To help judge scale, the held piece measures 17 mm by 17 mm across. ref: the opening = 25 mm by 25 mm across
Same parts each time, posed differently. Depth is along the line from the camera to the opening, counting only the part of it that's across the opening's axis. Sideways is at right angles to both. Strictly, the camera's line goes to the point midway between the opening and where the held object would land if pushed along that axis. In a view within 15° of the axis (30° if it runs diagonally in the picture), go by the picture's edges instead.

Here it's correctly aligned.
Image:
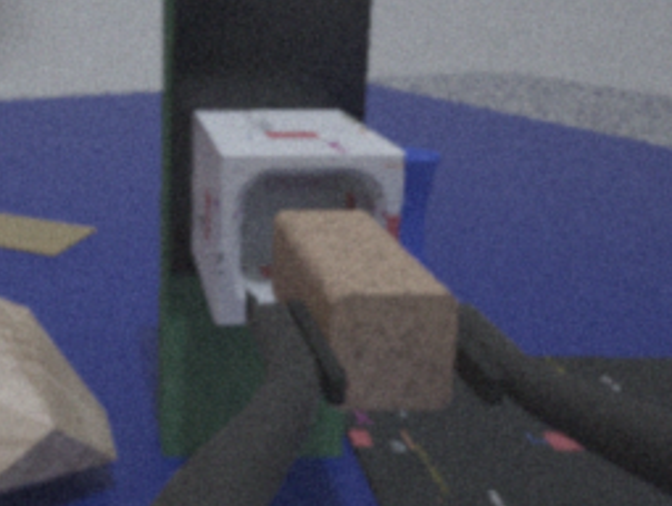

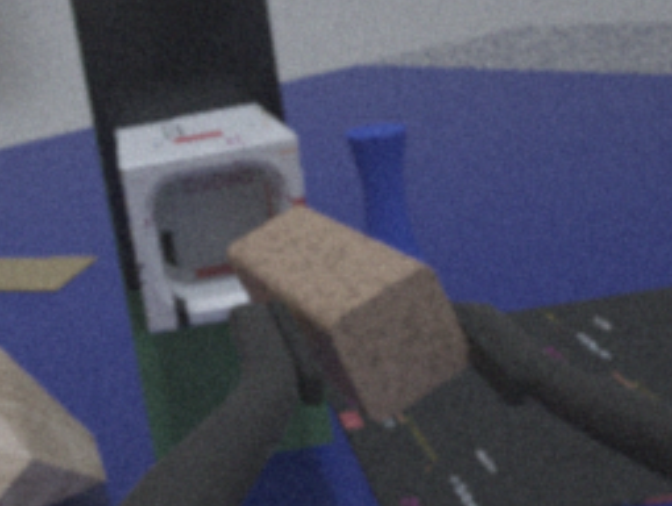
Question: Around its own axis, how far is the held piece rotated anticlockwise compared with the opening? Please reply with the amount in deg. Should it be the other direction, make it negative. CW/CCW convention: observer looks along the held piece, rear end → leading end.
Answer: 17
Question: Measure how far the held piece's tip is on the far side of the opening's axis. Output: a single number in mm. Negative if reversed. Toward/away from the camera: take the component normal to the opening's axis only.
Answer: 5.6
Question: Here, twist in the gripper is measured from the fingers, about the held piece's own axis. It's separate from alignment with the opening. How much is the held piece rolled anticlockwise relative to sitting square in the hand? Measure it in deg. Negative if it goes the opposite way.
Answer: 28

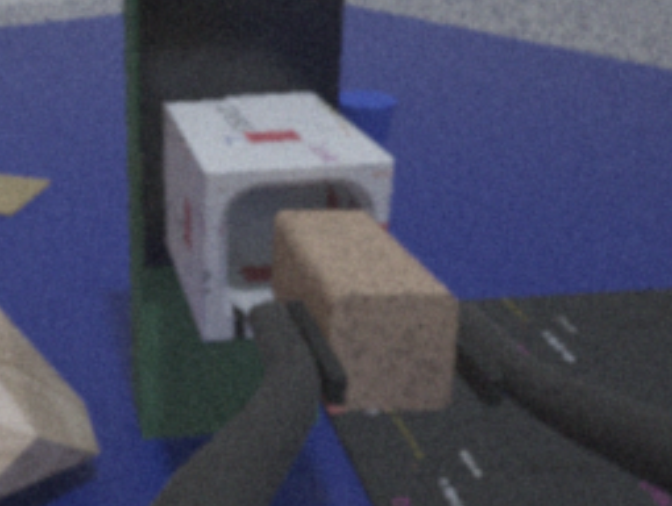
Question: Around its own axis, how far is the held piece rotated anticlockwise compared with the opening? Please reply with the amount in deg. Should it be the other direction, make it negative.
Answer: -2
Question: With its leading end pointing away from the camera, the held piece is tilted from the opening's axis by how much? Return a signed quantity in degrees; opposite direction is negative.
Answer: 8
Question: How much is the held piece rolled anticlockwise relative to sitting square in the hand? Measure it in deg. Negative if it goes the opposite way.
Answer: 0

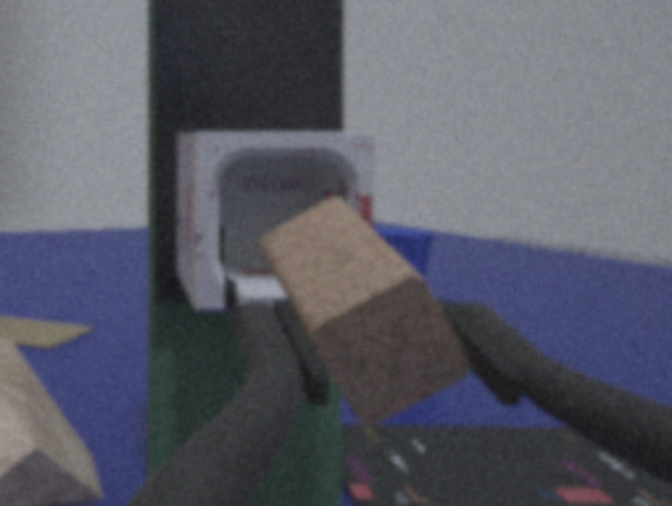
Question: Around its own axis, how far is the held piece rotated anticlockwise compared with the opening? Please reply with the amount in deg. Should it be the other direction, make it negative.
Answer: 31
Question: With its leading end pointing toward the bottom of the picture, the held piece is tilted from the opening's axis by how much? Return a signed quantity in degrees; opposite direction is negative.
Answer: -12
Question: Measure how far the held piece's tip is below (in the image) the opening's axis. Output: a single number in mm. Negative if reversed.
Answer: 5.0
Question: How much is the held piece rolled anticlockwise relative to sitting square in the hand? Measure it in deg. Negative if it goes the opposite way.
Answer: 31

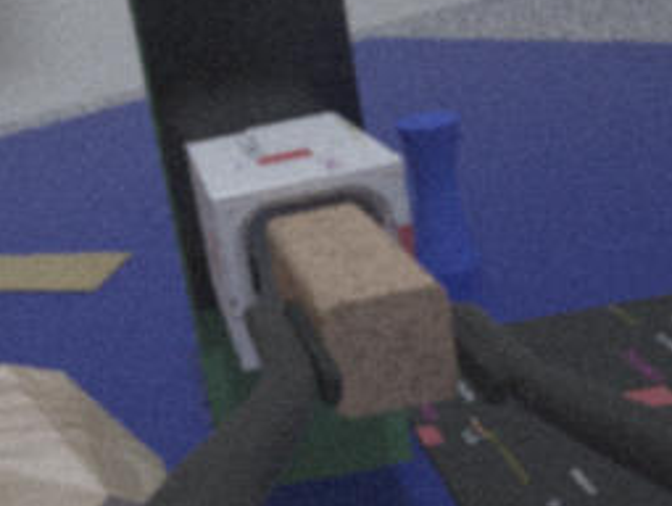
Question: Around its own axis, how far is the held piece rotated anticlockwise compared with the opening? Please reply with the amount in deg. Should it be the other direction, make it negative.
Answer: 0
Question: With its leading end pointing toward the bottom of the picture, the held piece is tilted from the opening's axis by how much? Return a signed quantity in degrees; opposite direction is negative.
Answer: 0
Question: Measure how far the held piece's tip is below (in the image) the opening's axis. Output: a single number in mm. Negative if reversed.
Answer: -2.3
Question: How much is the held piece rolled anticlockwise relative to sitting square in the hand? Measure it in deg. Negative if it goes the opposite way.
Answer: 12

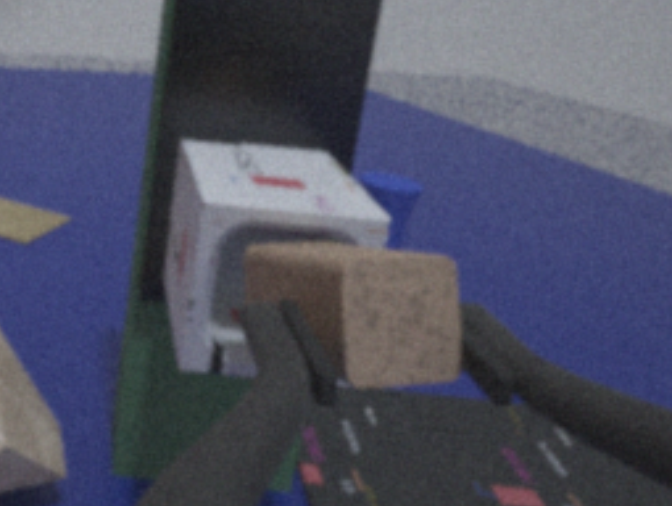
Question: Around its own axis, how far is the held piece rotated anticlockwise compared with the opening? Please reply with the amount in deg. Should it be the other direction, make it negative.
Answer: 6
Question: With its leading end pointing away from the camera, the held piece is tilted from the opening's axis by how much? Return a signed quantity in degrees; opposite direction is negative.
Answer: 12
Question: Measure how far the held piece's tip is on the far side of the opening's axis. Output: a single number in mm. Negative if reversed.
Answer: -2.4
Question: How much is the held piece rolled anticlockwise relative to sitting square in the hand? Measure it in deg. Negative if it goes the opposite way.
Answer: 2

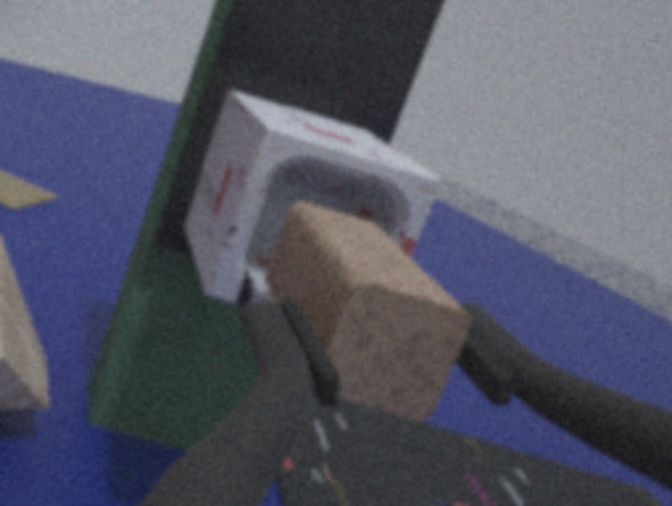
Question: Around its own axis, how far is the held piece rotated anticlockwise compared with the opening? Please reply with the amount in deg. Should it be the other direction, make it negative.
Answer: 0
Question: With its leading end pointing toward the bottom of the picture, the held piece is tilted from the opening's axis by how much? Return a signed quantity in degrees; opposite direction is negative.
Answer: 0
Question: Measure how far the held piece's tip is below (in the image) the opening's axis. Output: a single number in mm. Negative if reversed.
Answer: 1.2
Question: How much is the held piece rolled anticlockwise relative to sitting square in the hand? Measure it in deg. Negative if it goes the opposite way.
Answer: -17

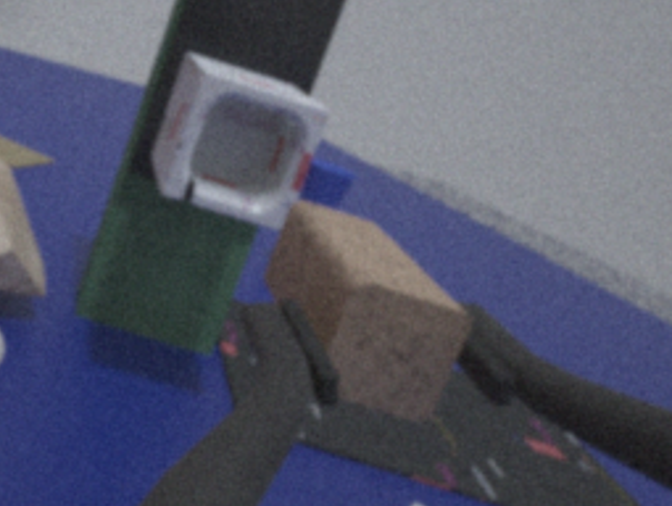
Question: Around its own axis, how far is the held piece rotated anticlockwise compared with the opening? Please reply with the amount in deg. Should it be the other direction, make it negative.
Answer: 0
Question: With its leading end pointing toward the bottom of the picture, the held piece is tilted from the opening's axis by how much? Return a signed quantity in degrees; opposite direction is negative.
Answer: 0
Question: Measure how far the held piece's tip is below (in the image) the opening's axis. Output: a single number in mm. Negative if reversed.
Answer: 3.2
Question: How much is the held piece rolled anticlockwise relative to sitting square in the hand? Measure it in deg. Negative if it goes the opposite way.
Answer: -18
